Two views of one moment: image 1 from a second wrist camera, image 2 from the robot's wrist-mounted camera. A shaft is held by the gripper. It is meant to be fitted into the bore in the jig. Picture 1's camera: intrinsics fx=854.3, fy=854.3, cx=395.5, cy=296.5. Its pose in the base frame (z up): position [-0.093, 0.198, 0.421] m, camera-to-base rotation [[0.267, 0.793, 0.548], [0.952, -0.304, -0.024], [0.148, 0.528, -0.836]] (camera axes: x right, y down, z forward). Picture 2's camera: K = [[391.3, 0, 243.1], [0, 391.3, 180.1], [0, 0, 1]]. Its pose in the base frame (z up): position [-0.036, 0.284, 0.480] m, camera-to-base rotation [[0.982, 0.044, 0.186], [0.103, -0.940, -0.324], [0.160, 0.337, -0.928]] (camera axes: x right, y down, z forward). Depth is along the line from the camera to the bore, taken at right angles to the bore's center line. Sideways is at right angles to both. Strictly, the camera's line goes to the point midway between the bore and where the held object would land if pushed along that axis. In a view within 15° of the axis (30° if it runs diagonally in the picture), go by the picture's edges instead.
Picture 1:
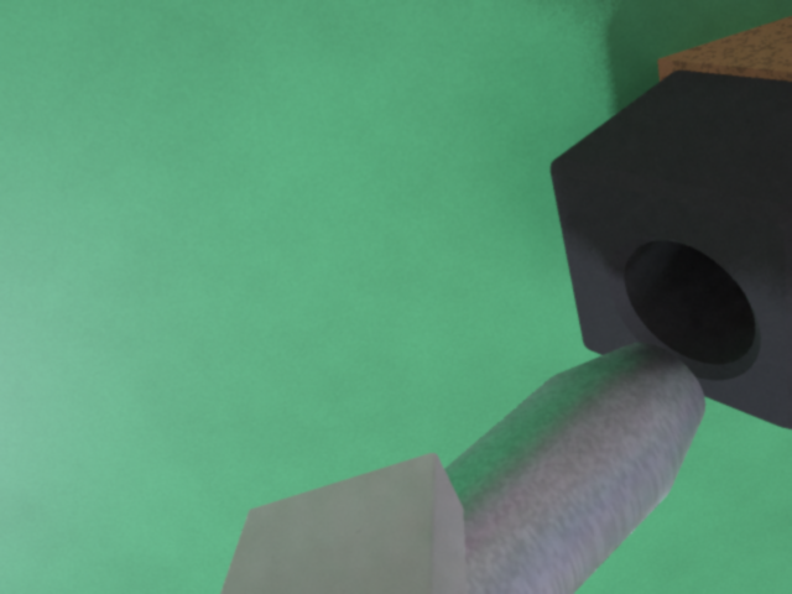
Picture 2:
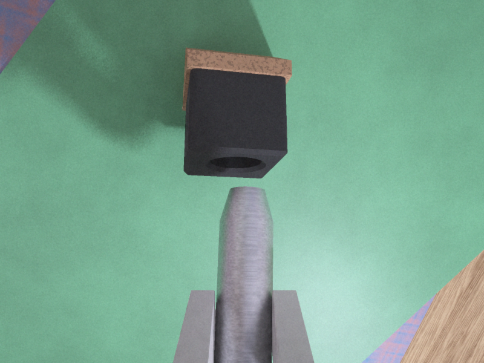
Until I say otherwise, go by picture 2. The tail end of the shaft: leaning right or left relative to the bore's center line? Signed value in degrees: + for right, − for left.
-2
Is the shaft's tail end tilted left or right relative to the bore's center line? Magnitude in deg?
Left, 2°
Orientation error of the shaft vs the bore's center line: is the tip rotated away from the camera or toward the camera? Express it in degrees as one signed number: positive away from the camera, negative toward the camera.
0
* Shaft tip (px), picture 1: (660, 384)
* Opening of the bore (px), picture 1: (679, 310)
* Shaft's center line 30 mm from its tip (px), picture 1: (523, 514)
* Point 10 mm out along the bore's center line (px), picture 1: (640, 347)
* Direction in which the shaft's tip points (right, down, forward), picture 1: [0.73, -0.52, 0.44]
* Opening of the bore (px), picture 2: (235, 165)
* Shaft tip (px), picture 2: (247, 190)
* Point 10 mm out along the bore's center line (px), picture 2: (235, 187)
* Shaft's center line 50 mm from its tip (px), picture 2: (244, 315)
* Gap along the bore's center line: 11.7 mm
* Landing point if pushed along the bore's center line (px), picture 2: (247, 163)
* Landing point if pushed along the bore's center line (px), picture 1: (705, 339)
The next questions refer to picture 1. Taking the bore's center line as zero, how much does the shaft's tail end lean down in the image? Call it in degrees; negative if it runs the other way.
-1
